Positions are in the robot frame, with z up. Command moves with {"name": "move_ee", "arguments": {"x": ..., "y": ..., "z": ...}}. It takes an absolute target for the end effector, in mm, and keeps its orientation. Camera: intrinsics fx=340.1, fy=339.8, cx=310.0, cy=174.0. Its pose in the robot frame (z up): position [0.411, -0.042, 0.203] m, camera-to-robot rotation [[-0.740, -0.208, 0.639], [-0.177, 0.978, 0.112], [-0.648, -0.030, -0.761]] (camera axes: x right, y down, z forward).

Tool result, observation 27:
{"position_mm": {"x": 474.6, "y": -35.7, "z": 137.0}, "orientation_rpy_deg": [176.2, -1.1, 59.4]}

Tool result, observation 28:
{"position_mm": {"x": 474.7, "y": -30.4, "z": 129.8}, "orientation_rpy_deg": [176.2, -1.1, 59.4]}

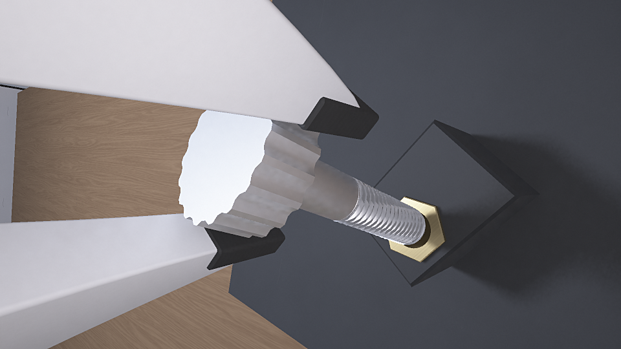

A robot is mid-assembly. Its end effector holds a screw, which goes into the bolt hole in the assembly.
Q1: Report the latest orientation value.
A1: [176.2, -1.1, 59.4]
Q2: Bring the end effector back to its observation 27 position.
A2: {"name": "move_ee", "arguments": {"x": 474.6, "y": -35.7, "z": 137.0}}
